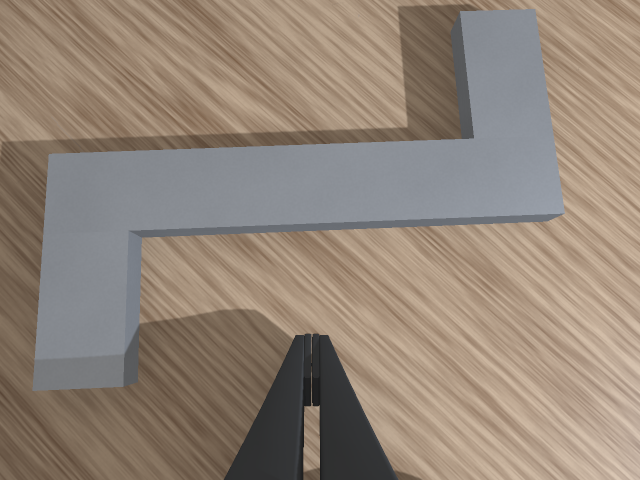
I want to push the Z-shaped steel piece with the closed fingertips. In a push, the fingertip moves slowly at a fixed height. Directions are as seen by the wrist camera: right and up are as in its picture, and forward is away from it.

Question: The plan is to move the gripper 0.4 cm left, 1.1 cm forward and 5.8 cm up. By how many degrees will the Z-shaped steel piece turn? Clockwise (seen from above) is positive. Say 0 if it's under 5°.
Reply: 0

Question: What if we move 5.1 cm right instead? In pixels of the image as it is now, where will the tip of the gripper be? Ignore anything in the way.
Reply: (481, 348)

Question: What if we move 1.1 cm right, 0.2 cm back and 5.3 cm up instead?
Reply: (349, 169)

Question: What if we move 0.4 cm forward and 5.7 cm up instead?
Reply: (312, 160)
